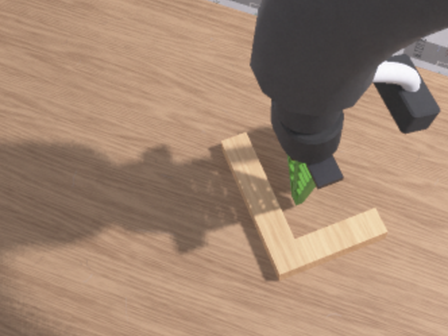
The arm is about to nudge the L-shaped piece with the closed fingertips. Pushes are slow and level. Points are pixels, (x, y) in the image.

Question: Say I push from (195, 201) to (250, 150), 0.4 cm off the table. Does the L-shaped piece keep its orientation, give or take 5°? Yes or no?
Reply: No
